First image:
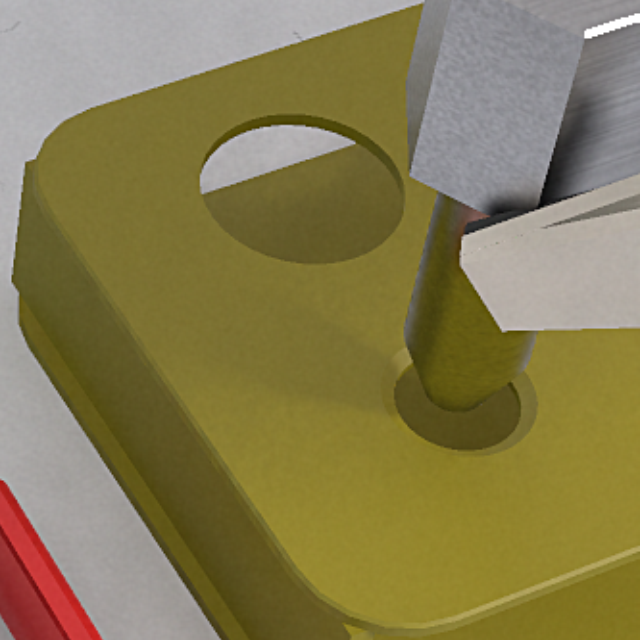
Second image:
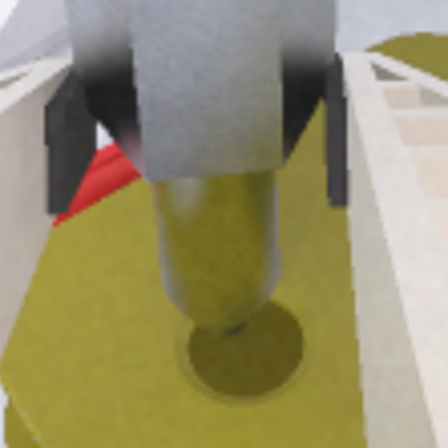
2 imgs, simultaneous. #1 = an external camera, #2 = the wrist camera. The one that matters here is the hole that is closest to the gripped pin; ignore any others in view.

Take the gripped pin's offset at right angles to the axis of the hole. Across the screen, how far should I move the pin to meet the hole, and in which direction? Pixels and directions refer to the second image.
2.4 mm to the right
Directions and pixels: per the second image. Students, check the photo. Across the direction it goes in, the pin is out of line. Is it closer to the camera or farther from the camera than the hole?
Farther
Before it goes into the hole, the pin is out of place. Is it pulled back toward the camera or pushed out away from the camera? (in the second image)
Pushed out
